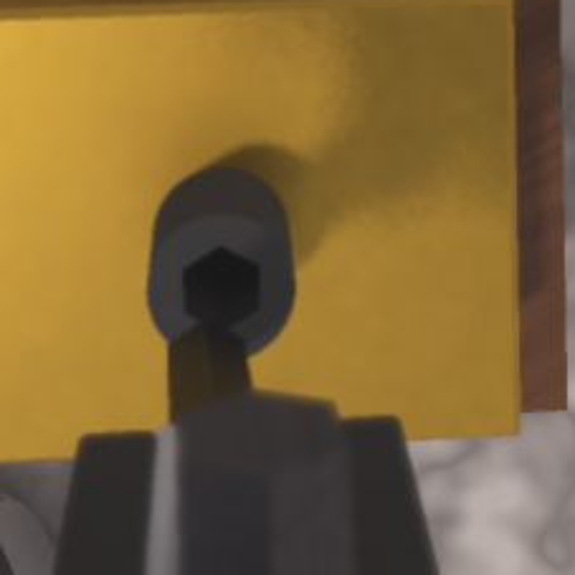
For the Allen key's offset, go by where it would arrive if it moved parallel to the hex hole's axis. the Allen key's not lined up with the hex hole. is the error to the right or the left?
to the left
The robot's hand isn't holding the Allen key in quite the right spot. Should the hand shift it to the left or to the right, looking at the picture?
It should shift it to the right.
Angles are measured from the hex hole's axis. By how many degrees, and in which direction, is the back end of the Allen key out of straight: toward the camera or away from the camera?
9.0°, toward the camera
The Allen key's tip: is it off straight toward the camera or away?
Away, by 9.0°.
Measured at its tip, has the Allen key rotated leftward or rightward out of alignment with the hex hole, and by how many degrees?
Leftward, 3.3°
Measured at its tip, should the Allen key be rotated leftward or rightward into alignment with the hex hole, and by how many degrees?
Rightward, 3.3°
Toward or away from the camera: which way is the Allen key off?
Away from the camera
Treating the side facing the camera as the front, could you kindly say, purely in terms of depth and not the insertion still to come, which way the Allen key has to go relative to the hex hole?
Toward the front
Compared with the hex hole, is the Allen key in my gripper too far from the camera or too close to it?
It's too far from the camera.
